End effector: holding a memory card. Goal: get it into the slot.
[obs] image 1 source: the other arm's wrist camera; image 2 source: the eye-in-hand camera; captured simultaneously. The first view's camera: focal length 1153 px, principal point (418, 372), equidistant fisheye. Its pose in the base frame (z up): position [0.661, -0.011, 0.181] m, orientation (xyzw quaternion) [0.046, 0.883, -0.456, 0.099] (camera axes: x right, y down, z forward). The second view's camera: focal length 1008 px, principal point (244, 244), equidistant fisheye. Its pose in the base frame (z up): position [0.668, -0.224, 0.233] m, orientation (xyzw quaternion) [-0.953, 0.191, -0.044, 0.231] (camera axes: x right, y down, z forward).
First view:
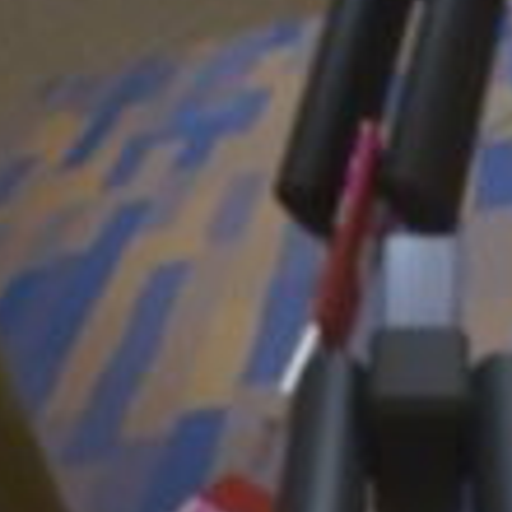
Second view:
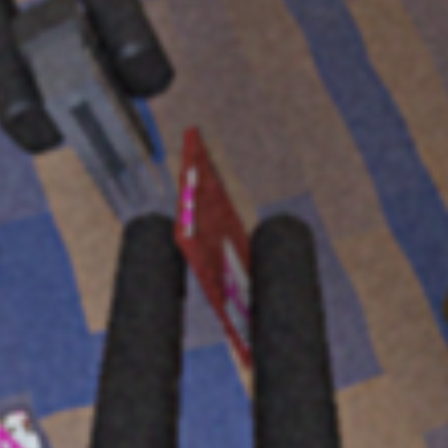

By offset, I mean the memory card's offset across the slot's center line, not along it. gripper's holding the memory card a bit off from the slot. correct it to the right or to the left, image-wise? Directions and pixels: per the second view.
to the left
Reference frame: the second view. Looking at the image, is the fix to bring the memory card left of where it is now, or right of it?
The fix is to bring it left.
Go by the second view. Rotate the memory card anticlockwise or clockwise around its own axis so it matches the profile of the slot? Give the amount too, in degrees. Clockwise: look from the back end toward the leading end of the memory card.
0 degrees
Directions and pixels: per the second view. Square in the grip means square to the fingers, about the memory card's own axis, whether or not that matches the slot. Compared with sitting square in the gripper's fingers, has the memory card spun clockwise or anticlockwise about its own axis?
anticlockwise
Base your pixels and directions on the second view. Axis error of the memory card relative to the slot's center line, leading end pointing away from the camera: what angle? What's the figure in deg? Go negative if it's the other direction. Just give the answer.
16
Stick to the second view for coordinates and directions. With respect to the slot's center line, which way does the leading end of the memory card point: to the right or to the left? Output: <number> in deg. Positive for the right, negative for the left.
13
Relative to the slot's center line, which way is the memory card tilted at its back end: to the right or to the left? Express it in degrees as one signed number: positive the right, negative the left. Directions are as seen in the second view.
-13
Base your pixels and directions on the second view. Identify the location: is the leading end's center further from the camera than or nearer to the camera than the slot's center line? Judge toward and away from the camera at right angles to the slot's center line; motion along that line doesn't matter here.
further
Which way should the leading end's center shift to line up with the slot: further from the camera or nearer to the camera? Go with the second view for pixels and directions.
nearer
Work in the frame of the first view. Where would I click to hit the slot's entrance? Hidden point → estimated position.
(418, 317)
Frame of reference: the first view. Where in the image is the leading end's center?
(328, 353)
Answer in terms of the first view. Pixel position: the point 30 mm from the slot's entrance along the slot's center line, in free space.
(418, 163)
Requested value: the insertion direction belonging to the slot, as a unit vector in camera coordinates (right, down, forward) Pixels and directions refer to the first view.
[0.00, 0.80, -0.60]
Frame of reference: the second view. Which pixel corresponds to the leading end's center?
(219, 188)
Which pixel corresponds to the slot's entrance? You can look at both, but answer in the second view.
(110, 159)
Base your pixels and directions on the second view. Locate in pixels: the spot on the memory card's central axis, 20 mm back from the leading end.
(218, 256)
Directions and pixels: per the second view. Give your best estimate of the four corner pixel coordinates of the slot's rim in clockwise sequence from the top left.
(68, 108), (86, 99), (149, 205), (133, 212)
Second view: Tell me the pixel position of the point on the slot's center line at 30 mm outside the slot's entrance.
(159, 294)
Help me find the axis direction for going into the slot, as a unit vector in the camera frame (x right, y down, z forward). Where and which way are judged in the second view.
[-0.31, -0.67, 0.68]
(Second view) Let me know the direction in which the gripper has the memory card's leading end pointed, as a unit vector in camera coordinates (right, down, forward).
[-0.02, -0.54, 0.84]
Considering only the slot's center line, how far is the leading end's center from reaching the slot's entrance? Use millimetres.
3.8 mm
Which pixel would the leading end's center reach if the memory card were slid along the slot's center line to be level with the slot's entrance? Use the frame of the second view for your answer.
(212, 174)
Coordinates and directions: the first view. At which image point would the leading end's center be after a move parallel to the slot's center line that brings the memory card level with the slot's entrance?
(326, 374)
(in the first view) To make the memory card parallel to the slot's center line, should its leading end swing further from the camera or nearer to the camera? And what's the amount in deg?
18 degrees nearer
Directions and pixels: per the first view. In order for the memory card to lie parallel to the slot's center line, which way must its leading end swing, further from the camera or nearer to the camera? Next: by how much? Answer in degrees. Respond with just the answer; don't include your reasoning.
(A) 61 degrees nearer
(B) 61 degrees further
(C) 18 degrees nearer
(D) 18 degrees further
C
